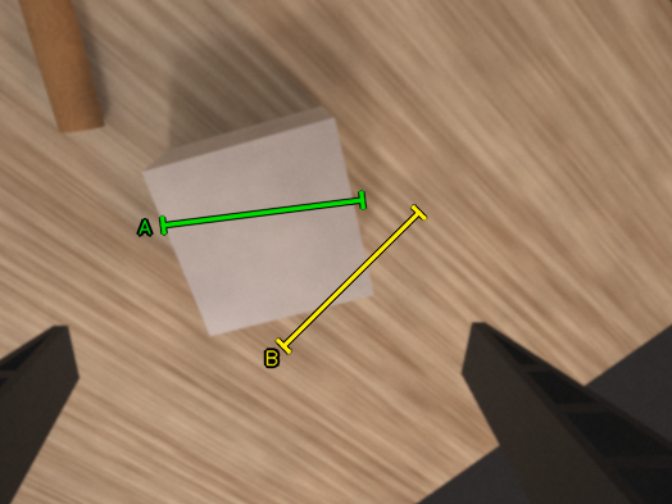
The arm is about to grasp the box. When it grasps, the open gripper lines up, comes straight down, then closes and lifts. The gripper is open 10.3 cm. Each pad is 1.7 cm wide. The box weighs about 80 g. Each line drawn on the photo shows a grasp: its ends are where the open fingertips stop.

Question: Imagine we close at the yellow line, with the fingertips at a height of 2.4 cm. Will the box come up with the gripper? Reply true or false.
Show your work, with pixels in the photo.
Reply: Open fingertips: [283, 346] and [418, 212]
Way in: clear.
The fingers overlap it by 2.3 cm from their tips.
They meet a corner or a slope.
That's too steep for friction to hold.
Answer: false
